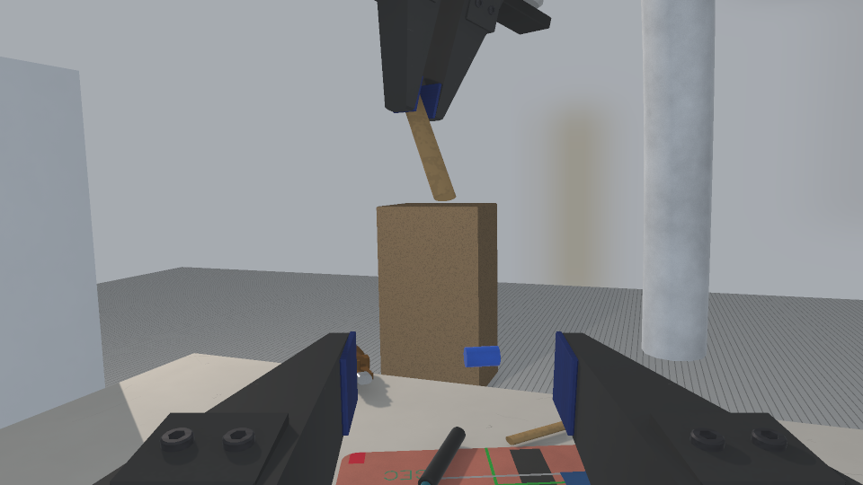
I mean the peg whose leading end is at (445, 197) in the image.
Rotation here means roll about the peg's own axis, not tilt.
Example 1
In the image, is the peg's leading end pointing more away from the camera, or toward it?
toward
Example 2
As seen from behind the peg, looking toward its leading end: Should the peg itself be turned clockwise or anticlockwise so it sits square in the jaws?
anticlockwise
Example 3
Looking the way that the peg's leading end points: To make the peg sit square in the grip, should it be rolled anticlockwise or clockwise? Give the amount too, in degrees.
anticlockwise, 21 deg
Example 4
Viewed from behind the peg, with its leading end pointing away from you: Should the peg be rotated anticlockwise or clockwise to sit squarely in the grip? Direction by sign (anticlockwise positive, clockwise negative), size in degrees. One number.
+21
